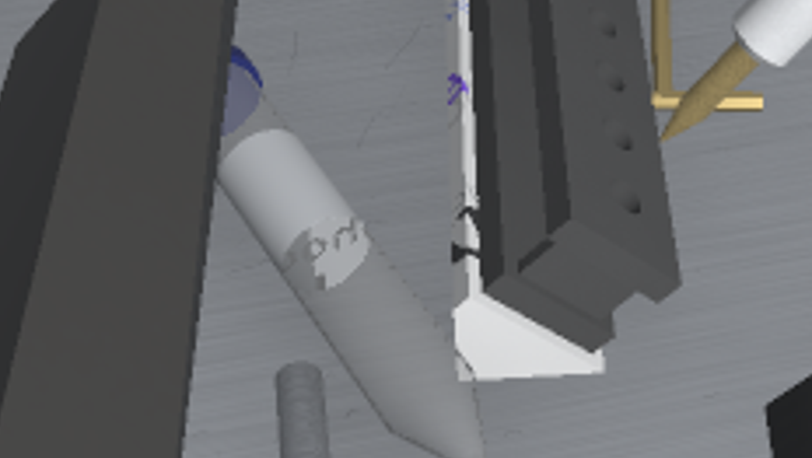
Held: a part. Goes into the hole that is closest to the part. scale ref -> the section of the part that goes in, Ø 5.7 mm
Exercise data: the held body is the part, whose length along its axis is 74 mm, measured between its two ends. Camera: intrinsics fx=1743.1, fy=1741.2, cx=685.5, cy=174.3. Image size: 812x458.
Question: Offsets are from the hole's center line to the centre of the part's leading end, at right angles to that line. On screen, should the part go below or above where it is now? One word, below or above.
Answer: below

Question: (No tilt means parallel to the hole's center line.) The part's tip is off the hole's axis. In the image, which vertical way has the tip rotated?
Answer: Down
